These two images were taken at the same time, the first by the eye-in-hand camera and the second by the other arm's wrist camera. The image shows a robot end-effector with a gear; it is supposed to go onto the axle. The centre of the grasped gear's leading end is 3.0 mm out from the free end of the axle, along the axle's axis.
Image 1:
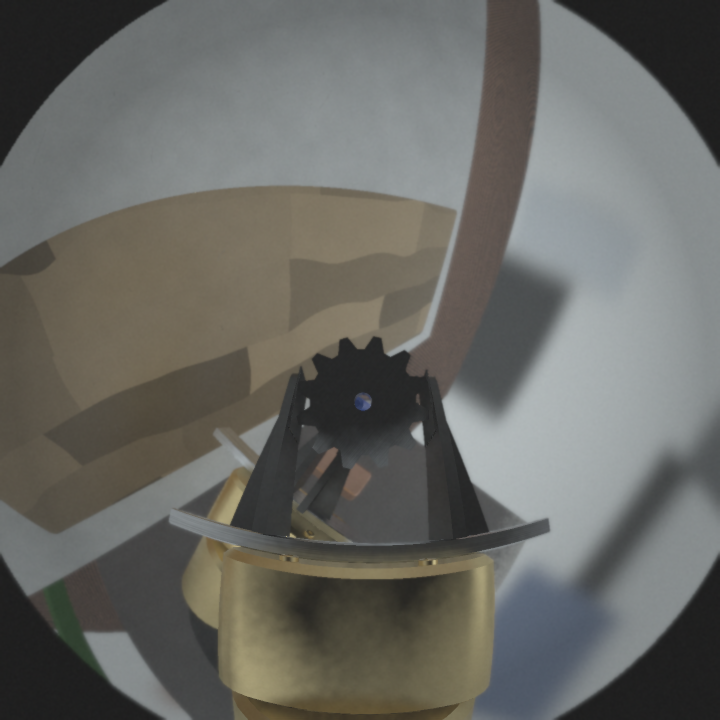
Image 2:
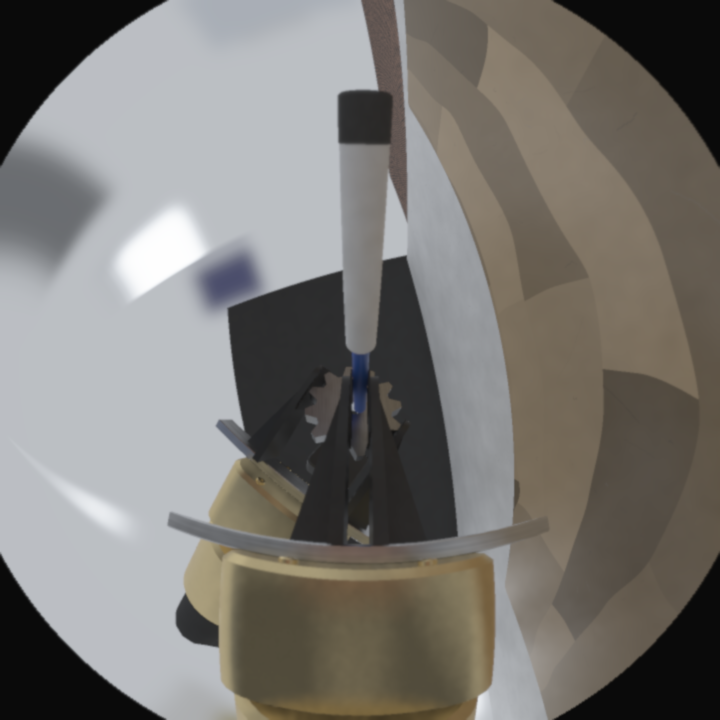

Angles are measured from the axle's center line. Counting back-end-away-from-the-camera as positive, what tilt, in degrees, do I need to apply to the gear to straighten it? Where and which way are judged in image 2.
-3.5 degrees

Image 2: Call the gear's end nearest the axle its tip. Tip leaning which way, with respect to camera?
Toward the camera.

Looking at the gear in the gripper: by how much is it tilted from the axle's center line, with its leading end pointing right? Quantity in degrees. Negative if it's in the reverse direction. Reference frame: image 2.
5.8

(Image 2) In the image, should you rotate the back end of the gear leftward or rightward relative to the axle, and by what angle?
Rightward, 5.8°

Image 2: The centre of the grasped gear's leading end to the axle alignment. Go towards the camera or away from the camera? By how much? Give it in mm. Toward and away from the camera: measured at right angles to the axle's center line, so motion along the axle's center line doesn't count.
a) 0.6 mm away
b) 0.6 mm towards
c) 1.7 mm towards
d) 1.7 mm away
c

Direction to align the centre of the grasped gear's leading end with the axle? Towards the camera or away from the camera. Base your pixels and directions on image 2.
towards

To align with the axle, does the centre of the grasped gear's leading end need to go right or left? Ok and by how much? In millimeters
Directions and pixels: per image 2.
right, 2.7 mm

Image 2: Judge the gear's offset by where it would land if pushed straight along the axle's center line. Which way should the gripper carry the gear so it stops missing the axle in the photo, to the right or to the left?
It should carry it to the right.
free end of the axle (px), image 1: (356, 403)
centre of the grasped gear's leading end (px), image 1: (362, 403)
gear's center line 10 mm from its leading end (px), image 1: (362, 401)
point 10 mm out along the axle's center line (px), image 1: (352, 401)
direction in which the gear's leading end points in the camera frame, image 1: [0.01, 0.22, 0.97]
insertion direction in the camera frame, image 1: [0.13, 0.23, 0.96]
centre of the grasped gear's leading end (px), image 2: (354, 408)
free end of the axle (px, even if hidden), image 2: (359, 408)
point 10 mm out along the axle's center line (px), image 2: (359, 417)
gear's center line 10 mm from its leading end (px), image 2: (352, 415)
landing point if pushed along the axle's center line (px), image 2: (354, 405)
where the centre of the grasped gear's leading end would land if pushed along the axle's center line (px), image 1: (363, 403)
